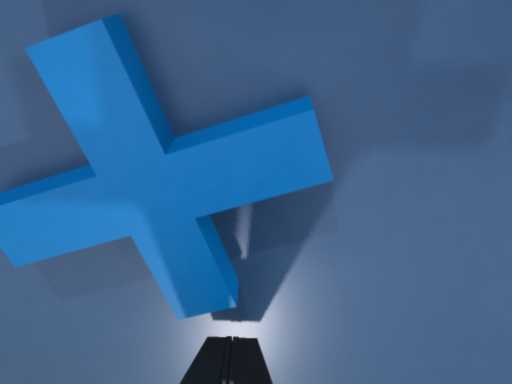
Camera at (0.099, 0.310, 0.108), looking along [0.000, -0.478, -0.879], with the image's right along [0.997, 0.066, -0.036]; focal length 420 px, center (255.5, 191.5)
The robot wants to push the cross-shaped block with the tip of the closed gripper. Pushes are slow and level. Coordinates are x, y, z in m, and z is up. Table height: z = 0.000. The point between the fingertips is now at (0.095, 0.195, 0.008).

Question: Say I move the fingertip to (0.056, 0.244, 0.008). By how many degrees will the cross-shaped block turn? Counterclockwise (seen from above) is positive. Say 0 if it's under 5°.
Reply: -31
